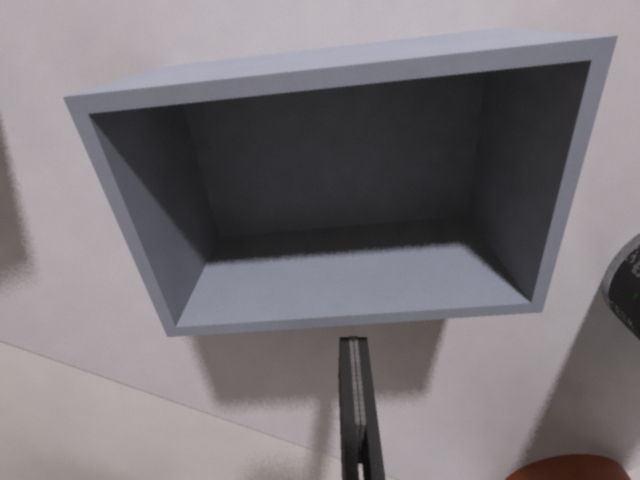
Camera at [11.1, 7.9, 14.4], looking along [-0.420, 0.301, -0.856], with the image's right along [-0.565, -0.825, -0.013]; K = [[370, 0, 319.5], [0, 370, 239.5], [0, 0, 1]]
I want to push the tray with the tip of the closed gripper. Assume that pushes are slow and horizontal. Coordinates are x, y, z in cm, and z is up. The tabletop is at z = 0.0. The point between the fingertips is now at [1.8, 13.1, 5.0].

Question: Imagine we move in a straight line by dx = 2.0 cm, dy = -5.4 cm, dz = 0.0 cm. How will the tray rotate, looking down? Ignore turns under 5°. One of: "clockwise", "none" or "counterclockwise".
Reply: counterclockwise

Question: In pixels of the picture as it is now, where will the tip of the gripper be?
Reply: [471, 248]

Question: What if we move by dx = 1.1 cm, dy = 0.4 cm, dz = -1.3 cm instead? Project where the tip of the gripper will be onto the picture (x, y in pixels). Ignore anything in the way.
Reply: [325, 317]
